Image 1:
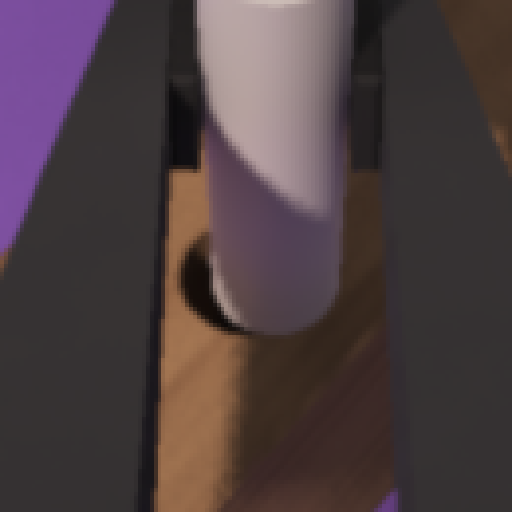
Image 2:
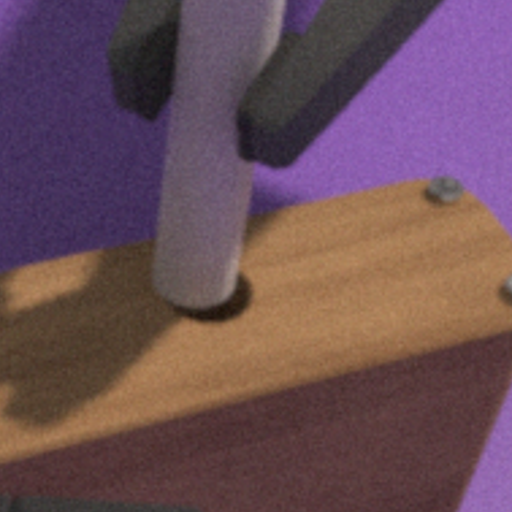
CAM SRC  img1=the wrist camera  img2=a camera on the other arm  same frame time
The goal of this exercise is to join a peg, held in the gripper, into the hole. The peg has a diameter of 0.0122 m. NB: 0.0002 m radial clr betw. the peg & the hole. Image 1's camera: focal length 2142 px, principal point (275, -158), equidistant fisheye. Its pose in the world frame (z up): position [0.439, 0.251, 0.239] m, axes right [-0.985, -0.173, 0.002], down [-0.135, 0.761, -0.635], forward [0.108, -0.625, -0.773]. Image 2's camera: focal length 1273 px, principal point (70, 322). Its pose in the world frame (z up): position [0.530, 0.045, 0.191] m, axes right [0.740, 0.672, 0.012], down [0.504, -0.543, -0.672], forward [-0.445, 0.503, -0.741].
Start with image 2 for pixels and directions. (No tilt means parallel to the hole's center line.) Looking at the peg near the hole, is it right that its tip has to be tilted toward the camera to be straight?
No
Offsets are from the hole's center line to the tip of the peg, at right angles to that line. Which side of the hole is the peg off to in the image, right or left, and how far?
Left, 2 mm
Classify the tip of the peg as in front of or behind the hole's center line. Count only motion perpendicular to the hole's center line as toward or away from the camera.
Behind
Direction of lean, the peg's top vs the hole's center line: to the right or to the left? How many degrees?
1° right
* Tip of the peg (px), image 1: (275, 277)
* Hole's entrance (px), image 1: (245, 273)
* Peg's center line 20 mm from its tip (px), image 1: (275, 180)
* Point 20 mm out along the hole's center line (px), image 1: (243, 169)
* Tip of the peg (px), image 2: (193, 278)
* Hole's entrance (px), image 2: (208, 290)
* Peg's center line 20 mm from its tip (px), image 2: (208, 173)
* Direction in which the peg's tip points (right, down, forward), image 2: [-0.03, 0.69, 0.72]
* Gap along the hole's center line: 0 mm
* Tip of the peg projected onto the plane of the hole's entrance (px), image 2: (193, 280)
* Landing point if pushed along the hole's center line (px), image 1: (275, 279)
